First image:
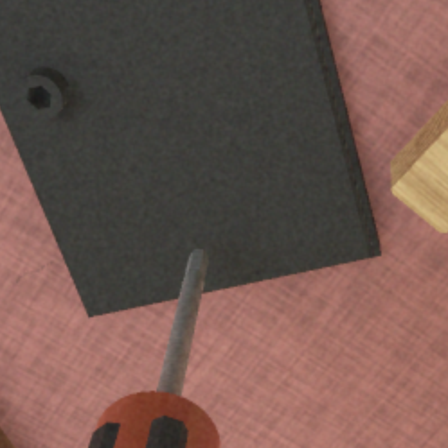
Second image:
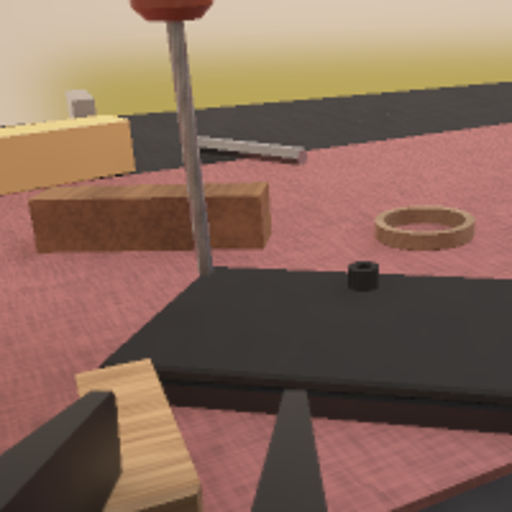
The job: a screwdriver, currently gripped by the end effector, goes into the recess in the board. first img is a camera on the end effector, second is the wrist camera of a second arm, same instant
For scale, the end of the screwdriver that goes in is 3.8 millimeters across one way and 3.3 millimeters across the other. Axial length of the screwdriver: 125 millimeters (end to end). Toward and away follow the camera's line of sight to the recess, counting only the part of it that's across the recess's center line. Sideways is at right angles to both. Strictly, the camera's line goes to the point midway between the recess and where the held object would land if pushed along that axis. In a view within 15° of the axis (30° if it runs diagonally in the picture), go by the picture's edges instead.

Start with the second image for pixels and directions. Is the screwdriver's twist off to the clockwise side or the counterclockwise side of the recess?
clockwise
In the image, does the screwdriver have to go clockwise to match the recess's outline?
No.
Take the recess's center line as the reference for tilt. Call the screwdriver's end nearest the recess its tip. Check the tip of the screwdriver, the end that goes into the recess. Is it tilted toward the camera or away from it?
Away from it
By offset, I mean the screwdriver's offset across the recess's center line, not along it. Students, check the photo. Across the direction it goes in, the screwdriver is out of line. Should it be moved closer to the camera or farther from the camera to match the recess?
Farther
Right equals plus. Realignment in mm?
39.9 mm
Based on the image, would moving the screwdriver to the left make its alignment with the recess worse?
Yes
